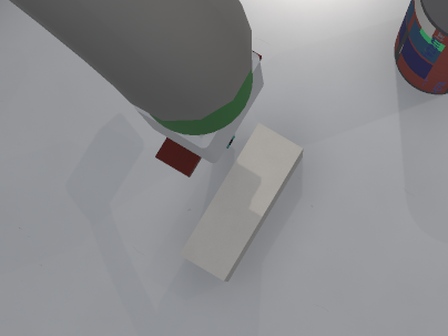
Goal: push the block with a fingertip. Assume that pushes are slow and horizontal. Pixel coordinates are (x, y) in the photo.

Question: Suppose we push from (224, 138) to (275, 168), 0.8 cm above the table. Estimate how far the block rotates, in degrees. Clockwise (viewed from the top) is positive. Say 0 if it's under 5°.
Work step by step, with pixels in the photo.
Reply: In the photo, it goes mostly right.
The center of mass is at (243, 204).
The push's line passes above the center of mass.
Pushing right, above the center of mass, turns it clockwise.
Answer: 25
